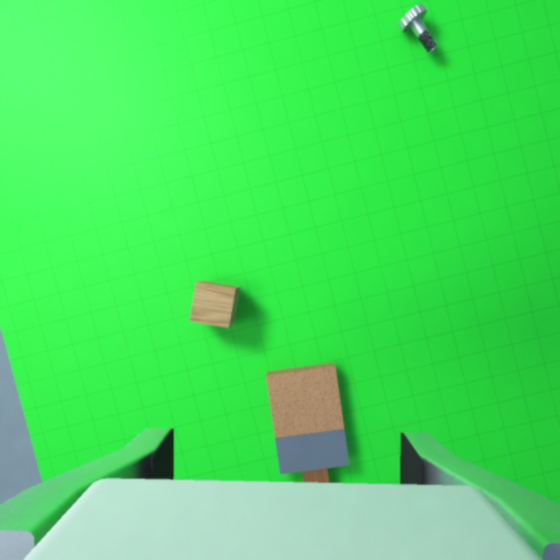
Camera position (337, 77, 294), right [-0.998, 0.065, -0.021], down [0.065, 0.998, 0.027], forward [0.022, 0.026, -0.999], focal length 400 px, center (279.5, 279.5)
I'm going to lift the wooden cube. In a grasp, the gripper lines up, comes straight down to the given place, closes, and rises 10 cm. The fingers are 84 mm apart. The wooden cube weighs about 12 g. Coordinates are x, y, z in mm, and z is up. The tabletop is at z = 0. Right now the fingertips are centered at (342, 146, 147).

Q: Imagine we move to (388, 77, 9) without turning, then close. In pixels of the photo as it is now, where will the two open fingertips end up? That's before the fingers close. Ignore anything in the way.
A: (158, 272) and (275, 273)

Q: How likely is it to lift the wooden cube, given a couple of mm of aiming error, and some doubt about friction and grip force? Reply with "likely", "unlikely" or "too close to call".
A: too close to call

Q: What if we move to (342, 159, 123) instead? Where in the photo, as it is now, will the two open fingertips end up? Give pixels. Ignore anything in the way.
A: (191, 456) and (386, 460)

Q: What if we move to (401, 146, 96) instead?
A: (85, 413) and (251, 416)
